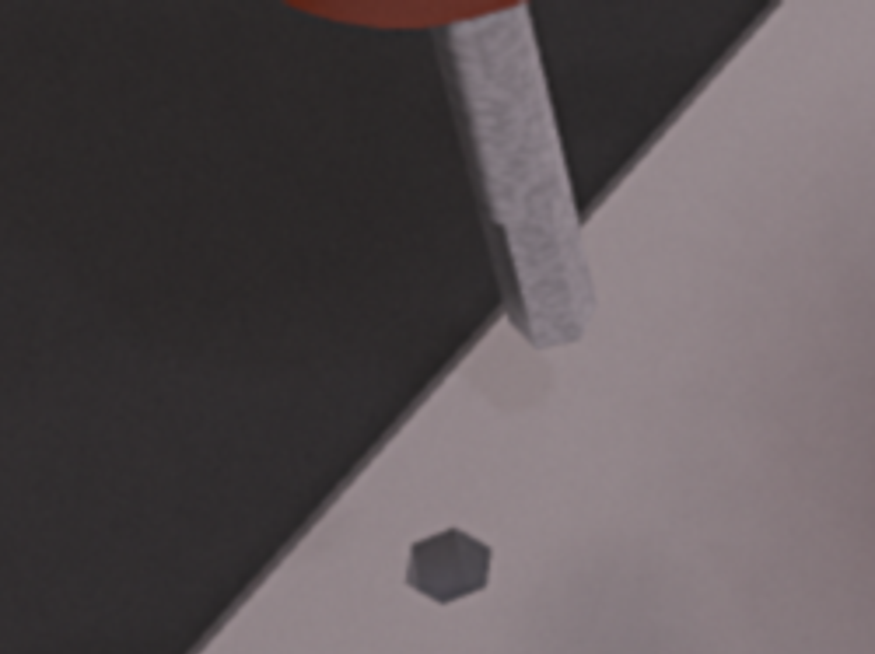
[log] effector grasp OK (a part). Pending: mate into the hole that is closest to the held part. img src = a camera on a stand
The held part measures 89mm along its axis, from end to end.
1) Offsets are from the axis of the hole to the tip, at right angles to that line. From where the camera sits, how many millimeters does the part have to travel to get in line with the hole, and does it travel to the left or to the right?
6 mm, to the left
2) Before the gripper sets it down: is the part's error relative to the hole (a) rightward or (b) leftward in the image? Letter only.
a
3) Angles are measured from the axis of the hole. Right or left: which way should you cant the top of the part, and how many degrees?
Right, 3 degrees
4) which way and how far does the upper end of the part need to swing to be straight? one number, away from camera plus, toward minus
+4°
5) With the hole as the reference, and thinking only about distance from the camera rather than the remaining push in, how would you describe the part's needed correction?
Closer to the camera
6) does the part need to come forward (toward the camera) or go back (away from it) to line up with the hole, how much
forward, 4 mm
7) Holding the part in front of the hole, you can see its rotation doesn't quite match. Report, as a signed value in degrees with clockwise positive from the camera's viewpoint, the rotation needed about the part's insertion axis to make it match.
-14 degrees
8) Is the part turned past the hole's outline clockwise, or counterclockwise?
clockwise
